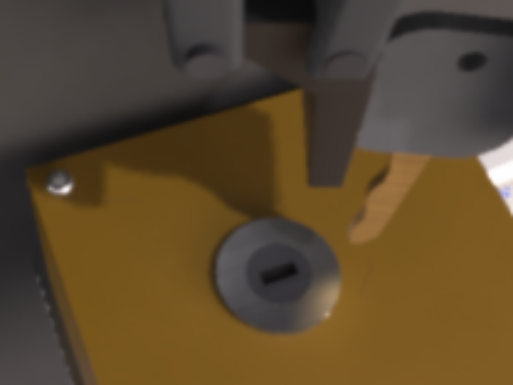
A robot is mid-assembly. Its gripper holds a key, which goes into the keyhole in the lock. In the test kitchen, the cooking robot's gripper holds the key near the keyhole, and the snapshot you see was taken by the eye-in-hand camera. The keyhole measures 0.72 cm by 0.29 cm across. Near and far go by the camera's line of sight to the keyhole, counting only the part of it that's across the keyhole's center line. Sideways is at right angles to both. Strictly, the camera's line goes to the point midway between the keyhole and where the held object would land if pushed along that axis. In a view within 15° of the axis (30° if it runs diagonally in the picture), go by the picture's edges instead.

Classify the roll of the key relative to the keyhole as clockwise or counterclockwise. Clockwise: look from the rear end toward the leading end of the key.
clockwise
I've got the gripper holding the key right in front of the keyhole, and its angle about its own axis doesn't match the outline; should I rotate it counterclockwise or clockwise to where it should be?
Rotate it 20.7° counterclockwise.
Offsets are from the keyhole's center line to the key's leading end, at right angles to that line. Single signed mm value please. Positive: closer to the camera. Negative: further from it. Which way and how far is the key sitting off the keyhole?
-8
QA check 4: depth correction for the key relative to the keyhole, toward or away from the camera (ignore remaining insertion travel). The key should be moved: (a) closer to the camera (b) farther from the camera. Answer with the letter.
a
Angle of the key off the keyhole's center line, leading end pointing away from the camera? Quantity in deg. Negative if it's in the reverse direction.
-5.2
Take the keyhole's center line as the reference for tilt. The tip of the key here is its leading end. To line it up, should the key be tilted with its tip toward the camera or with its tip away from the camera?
Tilt it 5.2° with its tip away from the camera.
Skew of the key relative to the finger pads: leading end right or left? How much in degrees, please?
left, 9.0 degrees
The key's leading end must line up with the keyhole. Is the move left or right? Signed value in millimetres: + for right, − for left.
-11
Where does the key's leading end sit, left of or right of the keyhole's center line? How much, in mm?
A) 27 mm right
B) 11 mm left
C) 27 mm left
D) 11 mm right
D
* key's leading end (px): [354, 237]
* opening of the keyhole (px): [278, 273]
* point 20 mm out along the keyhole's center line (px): [294, 224]
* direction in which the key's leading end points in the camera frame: [-0.16, 0.52, 0.84]
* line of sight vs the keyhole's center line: 25.7 degrees
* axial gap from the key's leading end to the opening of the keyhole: 9 mm
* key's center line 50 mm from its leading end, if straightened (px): [430, 68]
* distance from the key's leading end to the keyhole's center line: 13 mm
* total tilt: 7.1 degrees
